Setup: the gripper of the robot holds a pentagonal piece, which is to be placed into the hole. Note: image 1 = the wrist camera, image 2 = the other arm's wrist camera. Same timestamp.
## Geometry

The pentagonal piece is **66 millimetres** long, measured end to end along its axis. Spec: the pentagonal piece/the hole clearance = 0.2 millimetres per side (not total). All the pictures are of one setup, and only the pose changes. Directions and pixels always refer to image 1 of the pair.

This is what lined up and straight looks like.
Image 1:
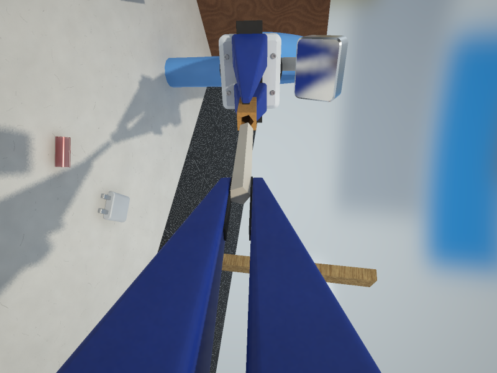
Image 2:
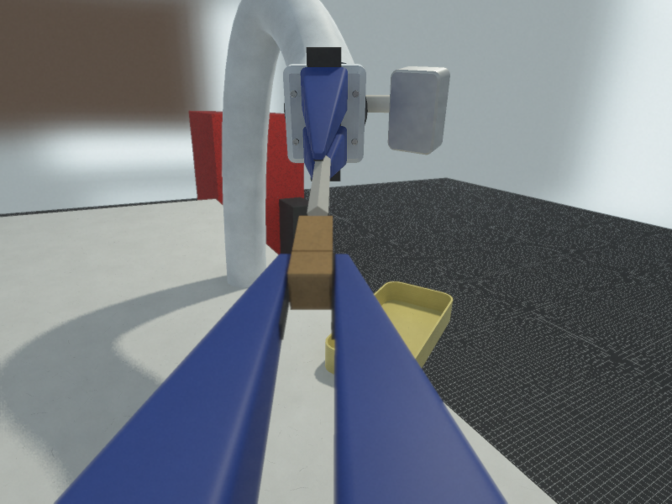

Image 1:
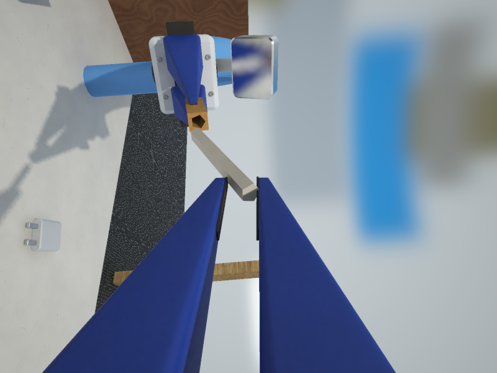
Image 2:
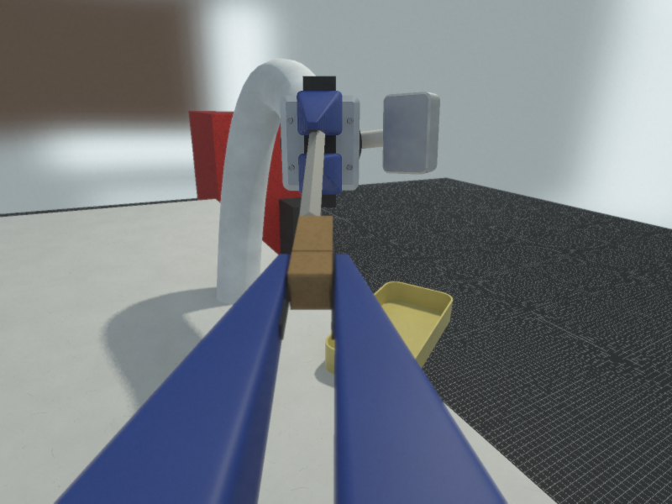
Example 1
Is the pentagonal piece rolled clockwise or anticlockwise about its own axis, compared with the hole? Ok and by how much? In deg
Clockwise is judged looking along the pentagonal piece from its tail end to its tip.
0°

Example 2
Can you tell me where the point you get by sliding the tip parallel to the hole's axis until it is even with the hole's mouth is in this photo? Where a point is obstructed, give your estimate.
(195, 127)
